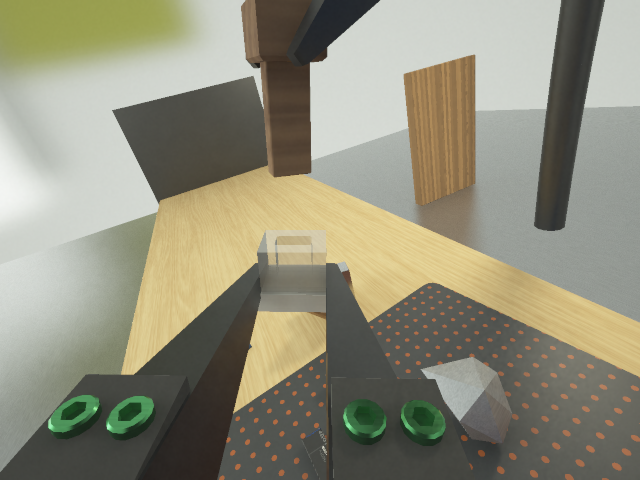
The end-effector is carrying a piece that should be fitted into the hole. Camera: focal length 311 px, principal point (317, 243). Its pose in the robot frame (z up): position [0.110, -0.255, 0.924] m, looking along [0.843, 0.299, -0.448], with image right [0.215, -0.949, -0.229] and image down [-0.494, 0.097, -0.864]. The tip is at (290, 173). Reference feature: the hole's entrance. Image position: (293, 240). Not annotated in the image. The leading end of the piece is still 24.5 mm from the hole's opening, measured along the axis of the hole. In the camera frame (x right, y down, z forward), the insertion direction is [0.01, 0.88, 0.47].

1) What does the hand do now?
Twist the piece 23° clockwise, as seen from its rear end. Move the piece 0.002 m away from the viewer. Then push it straight in.
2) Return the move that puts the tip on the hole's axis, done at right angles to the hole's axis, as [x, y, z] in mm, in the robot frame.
[1.6, 0.3, 0.0]
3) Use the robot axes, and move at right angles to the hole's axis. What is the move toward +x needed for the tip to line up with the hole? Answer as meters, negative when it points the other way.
+0.002
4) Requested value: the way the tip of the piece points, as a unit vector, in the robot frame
[-0.04, 0.22, -0.97]
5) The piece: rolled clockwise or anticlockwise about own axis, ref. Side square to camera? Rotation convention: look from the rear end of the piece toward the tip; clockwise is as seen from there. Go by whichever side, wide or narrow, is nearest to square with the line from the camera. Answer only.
Anticlockwise
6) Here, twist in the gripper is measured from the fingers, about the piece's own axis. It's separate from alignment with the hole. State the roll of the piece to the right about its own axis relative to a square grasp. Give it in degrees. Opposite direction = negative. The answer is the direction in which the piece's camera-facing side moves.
-14
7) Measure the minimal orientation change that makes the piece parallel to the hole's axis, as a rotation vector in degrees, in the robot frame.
[0, 0, 0]
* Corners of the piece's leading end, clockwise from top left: (268, 172), (305, 168), (312, 173), (273, 178)
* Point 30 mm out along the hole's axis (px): (289, 154)
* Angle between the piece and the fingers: 45°
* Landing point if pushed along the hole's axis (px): (293, 242)
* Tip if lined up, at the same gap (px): (290, 171)
